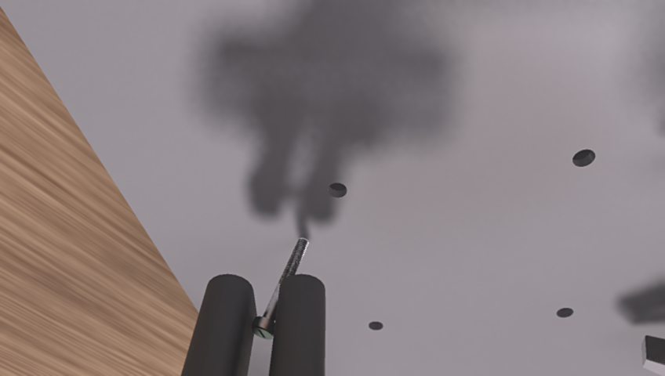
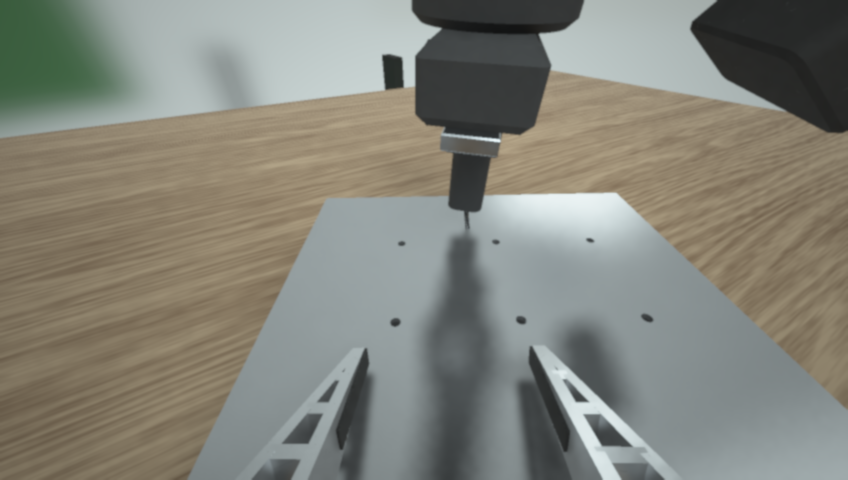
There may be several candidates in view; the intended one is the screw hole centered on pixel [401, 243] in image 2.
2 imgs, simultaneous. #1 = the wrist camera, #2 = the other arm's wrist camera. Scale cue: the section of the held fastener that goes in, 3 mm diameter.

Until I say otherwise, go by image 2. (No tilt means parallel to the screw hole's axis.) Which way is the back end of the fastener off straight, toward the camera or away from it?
Away from the camera, by 16.0°.
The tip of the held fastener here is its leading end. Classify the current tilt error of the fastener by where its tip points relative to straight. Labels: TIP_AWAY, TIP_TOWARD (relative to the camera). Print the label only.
TIP_TOWARD
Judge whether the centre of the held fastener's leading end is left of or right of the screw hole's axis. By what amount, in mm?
Right, 37.4 mm
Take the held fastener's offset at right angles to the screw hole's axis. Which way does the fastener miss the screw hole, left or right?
right
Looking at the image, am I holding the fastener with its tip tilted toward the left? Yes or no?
No
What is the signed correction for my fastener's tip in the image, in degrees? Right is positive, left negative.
-7.1°
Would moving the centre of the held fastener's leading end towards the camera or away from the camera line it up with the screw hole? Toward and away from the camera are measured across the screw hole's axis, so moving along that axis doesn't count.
Towards
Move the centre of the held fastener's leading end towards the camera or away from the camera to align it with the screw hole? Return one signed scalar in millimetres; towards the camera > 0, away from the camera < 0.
13.6
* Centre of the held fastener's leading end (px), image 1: [303, 241]
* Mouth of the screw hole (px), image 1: [375, 325]
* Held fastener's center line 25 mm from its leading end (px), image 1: [262, 331]
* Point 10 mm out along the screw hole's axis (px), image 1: [375, 356]
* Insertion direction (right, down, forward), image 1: [0.08, -0.62, 0.78]
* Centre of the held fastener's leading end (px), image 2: [467, 229]
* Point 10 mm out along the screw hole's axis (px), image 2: [400, 229]
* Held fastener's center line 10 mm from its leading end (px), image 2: [466, 212]
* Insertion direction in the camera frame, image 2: [0.02, 0.79, 0.62]
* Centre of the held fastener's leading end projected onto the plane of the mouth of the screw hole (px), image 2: [467, 229]
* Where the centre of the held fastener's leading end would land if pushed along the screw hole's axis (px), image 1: [304, 239]
